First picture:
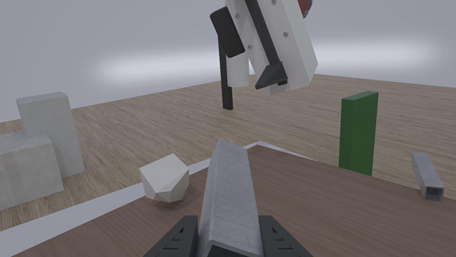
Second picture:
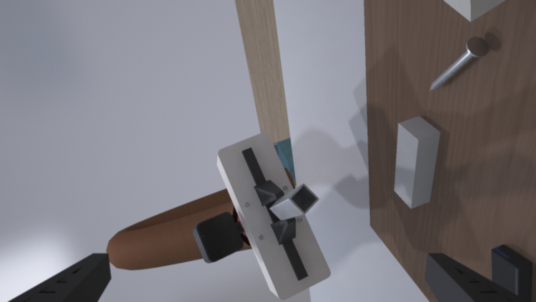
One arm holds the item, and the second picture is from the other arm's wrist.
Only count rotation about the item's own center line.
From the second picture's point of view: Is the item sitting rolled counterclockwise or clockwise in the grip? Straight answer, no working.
Counterclockwise

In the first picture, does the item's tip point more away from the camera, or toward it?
Away

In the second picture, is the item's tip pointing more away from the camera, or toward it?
Toward

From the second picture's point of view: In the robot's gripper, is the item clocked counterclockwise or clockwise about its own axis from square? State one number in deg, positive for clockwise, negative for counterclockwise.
-21
